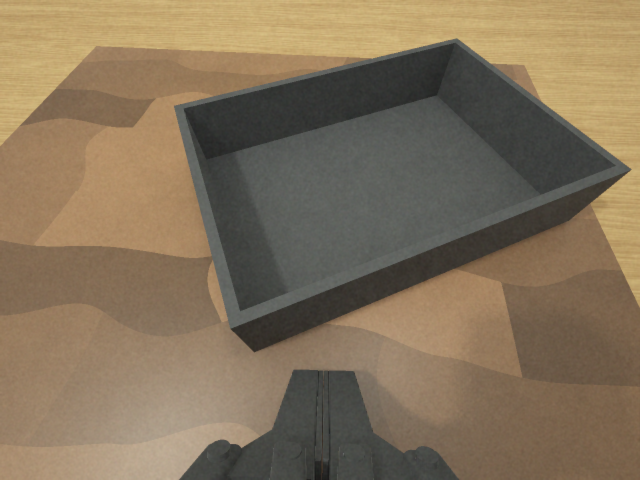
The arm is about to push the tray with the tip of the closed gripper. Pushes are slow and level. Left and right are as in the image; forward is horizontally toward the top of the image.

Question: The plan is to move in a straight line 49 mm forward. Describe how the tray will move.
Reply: It slides, and turns clockwise by about 15° (seen from above).

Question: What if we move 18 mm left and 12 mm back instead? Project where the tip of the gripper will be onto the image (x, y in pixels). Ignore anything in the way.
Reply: [267, 425]

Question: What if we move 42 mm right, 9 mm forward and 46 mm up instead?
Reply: [507, 319]
